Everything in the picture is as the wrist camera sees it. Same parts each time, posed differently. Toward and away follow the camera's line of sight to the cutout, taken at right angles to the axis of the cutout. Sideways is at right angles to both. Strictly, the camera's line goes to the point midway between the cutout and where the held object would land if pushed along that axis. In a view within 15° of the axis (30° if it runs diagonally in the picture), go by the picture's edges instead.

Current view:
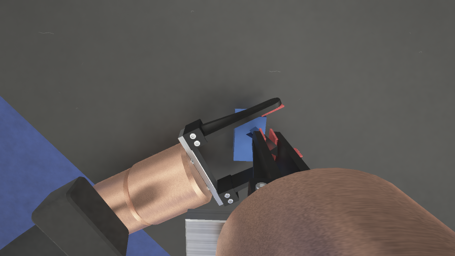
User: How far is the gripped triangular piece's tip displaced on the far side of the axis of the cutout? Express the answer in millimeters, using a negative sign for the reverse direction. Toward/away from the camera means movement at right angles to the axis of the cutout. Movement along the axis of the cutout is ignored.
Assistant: -5
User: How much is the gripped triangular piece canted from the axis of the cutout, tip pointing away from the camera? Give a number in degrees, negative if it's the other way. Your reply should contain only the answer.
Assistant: 7
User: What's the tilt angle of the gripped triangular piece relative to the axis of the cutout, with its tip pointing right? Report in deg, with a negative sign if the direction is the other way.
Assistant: -6
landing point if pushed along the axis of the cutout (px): [253, 129]
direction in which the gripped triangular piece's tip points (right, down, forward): [-0.06, -0.17, 0.98]

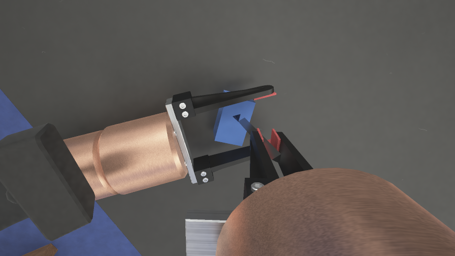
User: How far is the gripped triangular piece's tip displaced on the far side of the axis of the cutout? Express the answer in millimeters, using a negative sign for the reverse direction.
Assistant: 2
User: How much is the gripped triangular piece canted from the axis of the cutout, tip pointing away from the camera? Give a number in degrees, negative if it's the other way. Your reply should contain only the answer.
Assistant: -7
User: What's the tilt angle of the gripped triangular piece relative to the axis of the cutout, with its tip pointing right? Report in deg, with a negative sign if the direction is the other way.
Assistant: -7
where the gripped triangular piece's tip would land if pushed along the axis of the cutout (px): [240, 118]
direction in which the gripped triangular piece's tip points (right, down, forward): [-0.27, -0.37, 0.89]

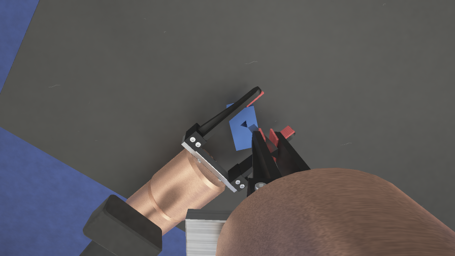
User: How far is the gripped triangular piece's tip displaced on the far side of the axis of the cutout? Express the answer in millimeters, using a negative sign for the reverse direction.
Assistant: -5
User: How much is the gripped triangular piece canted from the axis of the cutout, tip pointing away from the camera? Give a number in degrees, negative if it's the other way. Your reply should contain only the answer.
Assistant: 5
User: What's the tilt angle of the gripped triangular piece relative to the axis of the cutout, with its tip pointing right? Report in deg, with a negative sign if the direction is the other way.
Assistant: -7
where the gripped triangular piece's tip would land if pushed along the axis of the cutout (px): [249, 118]
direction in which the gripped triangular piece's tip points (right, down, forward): [-0.09, -0.23, 0.97]

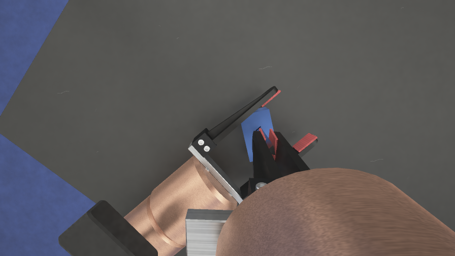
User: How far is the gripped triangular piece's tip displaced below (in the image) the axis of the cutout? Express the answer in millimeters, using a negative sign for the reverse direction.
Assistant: 0
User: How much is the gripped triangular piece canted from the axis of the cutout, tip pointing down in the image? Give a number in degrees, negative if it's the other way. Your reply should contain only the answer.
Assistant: 0
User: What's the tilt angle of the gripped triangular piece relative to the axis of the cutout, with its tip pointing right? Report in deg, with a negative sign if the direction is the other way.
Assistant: 0
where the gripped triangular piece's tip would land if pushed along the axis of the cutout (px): [259, 130]
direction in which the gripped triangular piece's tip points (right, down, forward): [0.05, -0.15, 0.99]

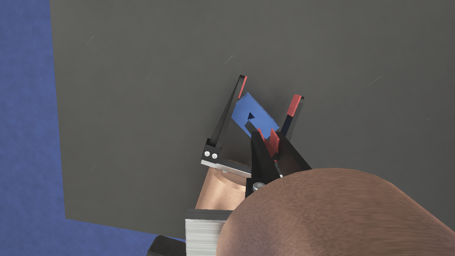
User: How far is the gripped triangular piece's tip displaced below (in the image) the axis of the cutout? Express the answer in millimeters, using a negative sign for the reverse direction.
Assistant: 3
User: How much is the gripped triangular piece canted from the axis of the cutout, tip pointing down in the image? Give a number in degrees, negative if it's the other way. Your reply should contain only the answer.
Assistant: -4
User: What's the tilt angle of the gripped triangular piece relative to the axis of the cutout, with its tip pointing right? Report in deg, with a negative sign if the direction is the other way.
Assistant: -13
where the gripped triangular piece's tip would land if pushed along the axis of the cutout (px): [247, 119]
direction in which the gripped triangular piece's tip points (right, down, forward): [-0.16, -0.32, 0.94]

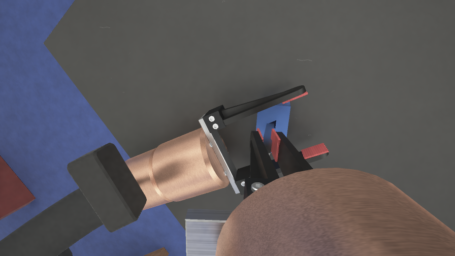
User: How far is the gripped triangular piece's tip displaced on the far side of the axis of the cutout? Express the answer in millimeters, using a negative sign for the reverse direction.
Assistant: 2
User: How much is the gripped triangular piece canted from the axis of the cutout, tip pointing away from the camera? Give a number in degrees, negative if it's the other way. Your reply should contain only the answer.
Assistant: 0
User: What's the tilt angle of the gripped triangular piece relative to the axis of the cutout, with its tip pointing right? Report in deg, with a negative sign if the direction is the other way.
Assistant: 0
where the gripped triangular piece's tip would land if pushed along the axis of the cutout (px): [270, 125]
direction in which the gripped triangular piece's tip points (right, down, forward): [0.25, -0.28, 0.93]

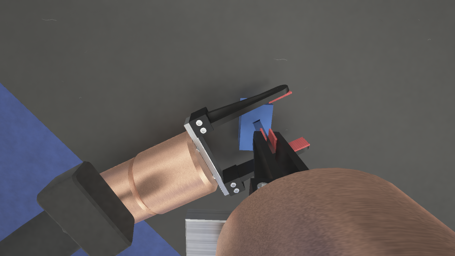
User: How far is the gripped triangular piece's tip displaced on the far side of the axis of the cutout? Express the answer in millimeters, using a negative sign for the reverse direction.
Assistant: 0
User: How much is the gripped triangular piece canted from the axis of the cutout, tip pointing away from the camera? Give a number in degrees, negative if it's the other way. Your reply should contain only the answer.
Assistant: 0
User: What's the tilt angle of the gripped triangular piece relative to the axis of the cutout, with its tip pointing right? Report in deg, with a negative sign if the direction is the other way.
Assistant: 0
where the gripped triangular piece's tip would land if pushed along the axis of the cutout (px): [257, 123]
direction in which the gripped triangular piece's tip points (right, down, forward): [0.01, -0.32, 0.95]

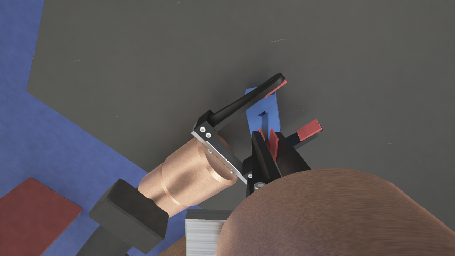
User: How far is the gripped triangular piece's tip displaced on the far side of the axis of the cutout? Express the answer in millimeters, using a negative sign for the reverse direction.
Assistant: -1
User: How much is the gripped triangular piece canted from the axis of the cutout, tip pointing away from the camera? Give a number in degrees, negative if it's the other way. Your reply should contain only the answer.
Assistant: -1
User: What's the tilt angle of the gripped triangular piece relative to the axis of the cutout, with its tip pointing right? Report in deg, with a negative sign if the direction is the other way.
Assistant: -2
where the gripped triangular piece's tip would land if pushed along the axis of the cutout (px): [265, 114]
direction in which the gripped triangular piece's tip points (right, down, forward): [0.15, -0.49, 0.86]
